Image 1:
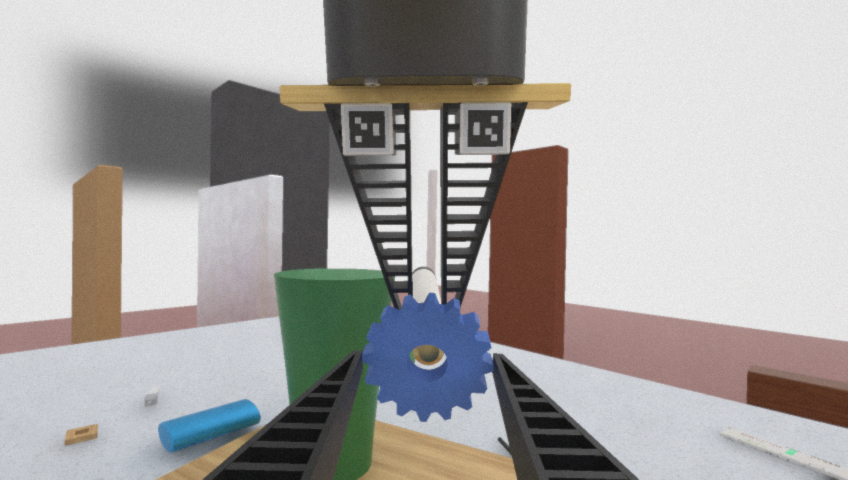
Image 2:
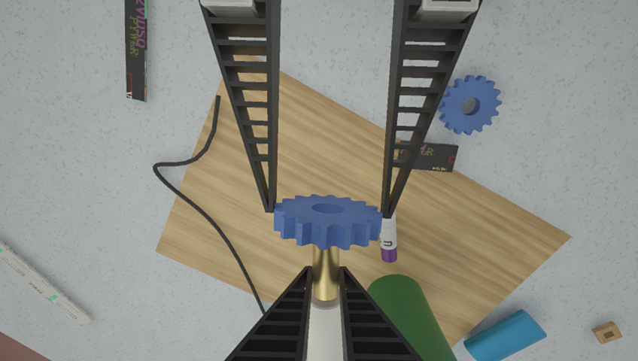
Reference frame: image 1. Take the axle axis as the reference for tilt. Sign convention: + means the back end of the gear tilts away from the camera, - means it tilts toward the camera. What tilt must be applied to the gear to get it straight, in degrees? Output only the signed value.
-5

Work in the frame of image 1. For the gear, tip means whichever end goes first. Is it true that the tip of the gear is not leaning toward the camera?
No

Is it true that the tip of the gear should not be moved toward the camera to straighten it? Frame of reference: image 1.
Yes

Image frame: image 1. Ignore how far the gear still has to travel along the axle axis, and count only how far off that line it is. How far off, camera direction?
1.9 mm too close to the camera.

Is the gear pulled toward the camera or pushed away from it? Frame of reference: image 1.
pulled

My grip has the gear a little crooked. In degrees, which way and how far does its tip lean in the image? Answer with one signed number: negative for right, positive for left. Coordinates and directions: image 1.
-4°

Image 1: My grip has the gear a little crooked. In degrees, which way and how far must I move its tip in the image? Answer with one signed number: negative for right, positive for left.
4°
